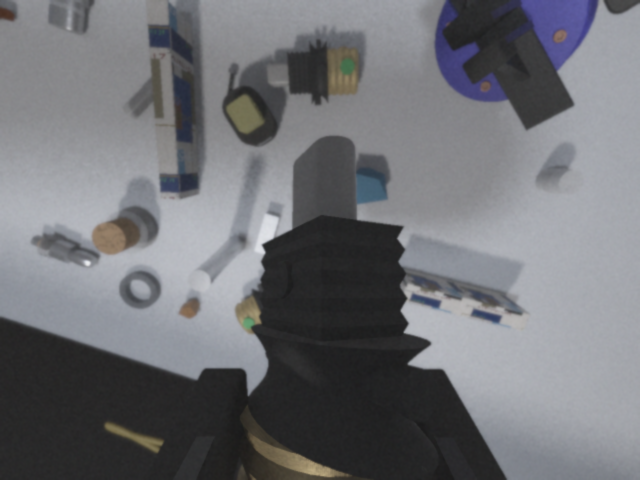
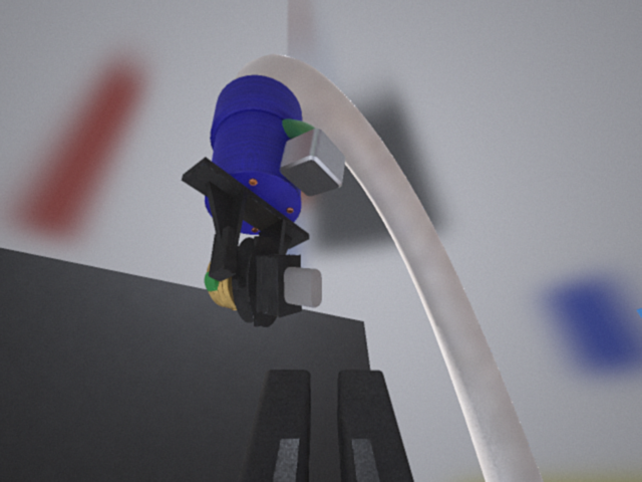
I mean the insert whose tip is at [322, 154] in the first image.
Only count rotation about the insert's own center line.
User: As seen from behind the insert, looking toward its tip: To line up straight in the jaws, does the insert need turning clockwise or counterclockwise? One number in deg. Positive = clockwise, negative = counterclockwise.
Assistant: -28
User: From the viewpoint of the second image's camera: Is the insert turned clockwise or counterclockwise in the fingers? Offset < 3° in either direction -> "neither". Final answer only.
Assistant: counterclockwise
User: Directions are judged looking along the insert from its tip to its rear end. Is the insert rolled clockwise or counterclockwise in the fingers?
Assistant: counterclockwise
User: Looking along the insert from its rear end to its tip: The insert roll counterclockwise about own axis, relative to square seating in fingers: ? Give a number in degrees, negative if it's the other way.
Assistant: -28
